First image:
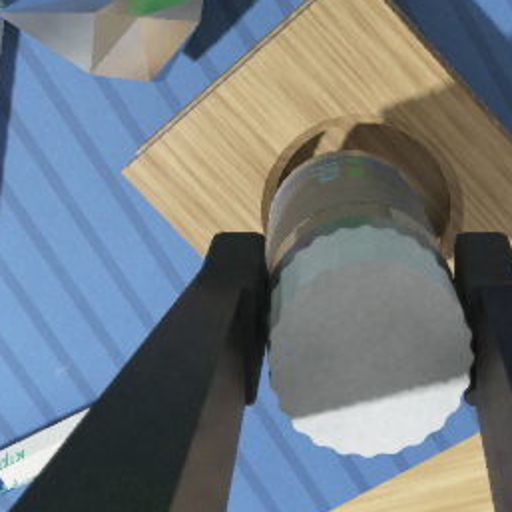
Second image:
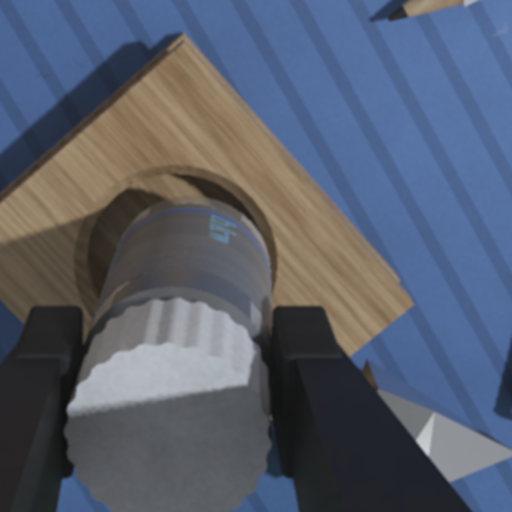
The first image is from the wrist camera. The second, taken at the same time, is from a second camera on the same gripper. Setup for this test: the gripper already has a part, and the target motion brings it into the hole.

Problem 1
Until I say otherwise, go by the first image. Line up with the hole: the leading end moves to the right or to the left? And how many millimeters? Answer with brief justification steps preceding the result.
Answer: Leading end at (345, 221), hole at (362, 212)
Gap along the axis ≈ 2.4 mm
Pushed straight in, it lands at (345, 216)
Its miss has a component of 17.0 px to the left
Scale that way ≈ 6.06 px/mm
Offset = 17.0 / 6.06 = 2.8 mm
Answer: right, 2.8 mm
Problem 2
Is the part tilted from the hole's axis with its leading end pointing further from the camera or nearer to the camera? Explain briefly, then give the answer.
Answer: Leading end at (345, 221)
50 mm back along its center line: (370, 353)
If it were straight, that would be at (338, 377)
The difference has a component of 23.2 px nearer to the camera
At about 8.05 px/mm, that's 23.2 / 8.05 = 2.9 mm
Its back end leans asin(2.9 / 50) = 3° that way, so its leading end points further from the camera
Answer: further
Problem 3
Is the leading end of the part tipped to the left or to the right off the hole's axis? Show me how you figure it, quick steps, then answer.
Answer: Leading end at (345, 221)
50 mm back along its center line: (370, 353)
If it were straight, that would be at (338, 377)
The difference has a component of 30.7 px to the right
At about 8.68 px/mm, that's 30.7 / 8.68 = 3.5 mm
Its back end leans asin(3.5 / 50) = 4° that way, so its leading end points to the left
Answer: left
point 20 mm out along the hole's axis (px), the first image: (362, 260)
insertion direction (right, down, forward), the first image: [0.00, -0.19, 0.98]
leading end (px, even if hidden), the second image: (192, 265)
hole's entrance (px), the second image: (175, 264)
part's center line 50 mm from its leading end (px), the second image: (168, 432)
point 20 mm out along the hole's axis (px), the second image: (175, 310)
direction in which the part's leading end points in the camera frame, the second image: [0.07, -0.24, 0.97]
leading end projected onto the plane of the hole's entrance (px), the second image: (192, 260)
